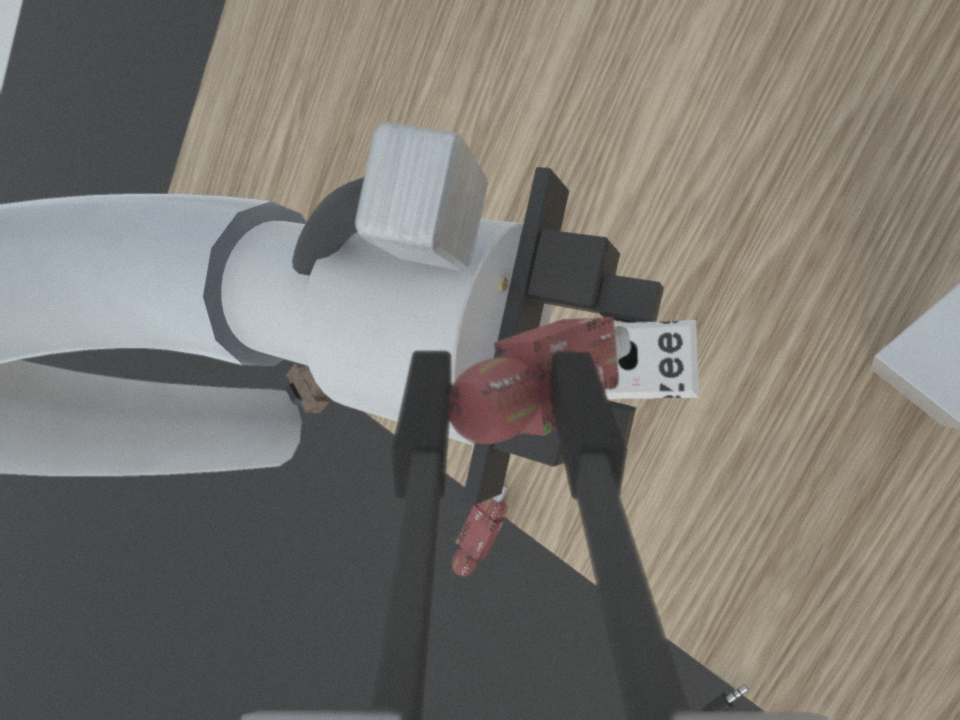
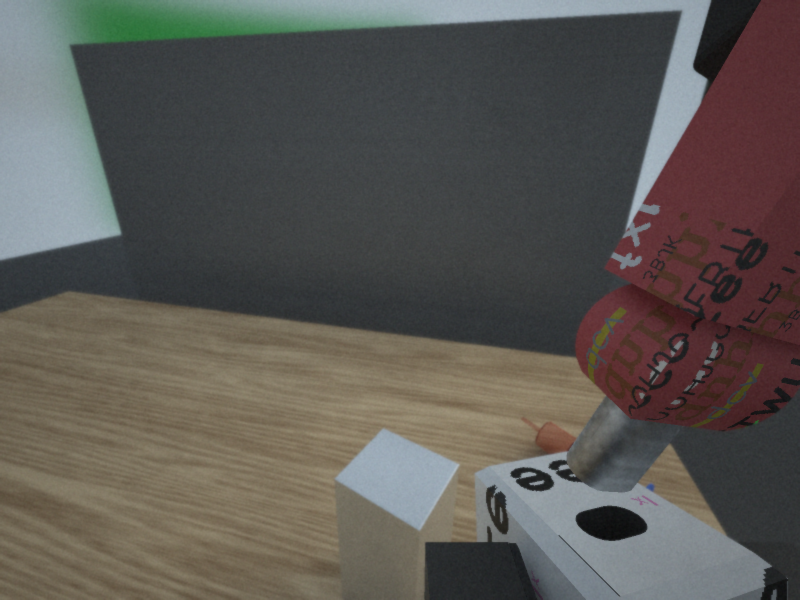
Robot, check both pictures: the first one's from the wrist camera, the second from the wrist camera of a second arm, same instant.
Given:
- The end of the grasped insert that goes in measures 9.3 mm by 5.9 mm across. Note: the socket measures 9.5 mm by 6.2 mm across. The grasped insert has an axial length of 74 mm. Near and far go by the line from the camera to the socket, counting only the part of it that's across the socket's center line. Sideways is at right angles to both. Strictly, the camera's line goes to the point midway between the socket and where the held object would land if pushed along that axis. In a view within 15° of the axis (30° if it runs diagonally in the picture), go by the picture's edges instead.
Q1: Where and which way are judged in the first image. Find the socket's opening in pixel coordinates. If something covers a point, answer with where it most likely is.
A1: [627, 355]
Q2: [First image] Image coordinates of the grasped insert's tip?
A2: [620, 340]
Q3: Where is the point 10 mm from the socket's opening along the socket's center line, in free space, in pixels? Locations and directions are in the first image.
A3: [628, 353]
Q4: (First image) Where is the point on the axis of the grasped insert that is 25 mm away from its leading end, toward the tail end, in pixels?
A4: [582, 358]
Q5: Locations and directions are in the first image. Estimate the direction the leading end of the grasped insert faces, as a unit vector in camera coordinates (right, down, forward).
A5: [0.60, -0.22, 0.77]
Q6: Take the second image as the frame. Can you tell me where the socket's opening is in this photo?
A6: [610, 522]
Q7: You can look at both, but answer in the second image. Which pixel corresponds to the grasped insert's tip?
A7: [597, 472]
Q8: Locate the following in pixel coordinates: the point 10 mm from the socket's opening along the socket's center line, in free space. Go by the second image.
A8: [609, 451]
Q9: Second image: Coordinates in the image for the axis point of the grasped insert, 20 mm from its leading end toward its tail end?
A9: [693, 343]
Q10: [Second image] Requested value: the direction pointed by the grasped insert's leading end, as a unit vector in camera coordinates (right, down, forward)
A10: [-0.31, 0.87, 0.37]
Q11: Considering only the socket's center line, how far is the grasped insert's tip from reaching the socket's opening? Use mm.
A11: 9 mm
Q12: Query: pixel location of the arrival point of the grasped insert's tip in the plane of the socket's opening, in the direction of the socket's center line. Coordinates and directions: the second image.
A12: [598, 537]
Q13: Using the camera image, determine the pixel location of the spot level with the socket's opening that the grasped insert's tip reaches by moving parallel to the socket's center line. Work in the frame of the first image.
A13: [621, 343]
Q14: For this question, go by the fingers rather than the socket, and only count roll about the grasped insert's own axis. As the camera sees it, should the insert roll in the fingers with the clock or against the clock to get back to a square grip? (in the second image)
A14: with the clock
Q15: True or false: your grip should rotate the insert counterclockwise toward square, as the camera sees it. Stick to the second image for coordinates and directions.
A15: False
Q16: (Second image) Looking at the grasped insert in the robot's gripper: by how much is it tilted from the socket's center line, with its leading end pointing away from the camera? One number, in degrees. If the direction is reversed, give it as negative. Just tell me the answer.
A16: 7
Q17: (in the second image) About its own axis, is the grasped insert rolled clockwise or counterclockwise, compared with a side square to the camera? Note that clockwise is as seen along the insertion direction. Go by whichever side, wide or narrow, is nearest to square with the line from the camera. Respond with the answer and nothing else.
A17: Clockwise
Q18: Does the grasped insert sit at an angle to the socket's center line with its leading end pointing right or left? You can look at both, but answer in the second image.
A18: Left
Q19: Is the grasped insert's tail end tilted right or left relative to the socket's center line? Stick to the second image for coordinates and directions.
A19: Right
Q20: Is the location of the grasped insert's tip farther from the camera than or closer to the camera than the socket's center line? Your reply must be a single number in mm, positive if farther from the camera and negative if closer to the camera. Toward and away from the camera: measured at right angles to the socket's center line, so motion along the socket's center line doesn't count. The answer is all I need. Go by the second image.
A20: -4
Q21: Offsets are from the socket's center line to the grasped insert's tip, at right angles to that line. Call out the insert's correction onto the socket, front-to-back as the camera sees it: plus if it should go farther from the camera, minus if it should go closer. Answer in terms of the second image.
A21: +4 mm
